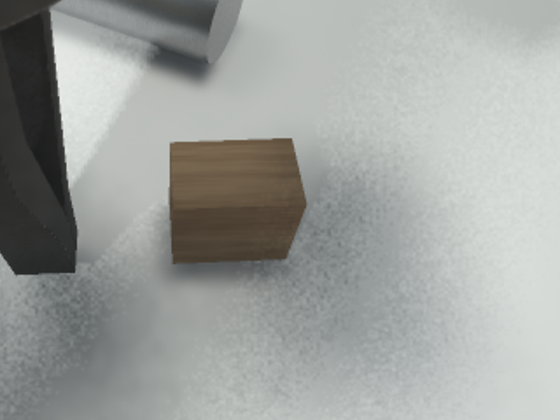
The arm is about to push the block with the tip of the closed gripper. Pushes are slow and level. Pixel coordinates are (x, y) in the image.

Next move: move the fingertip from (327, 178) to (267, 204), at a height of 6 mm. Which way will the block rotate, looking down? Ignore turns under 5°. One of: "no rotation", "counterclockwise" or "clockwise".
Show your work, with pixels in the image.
In the image, it goes mostly left.
The center of mass is at (230, 203). Projected to the push's height, it's at (227, 220).
The push's line passes through the center of mass.
Pushing left, through the center of mass, slides it with almost no turn.
Answer: no rotation
